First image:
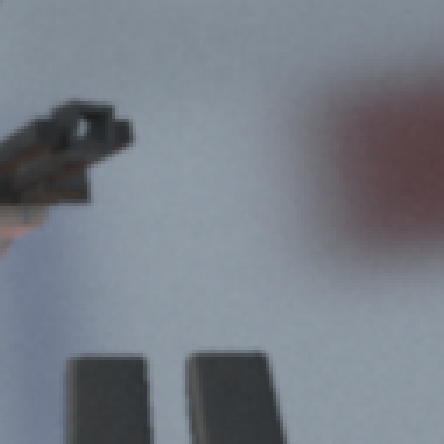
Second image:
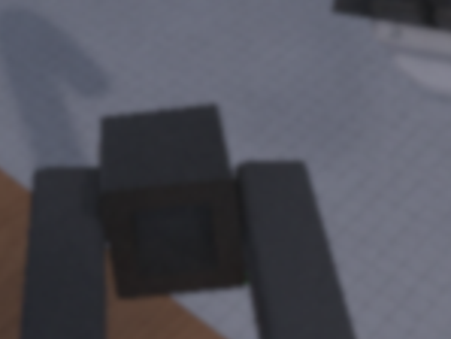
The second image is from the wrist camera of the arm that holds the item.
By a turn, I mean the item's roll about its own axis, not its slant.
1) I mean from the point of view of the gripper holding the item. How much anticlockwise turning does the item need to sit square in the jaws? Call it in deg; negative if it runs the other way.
-5
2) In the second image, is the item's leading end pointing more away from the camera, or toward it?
away
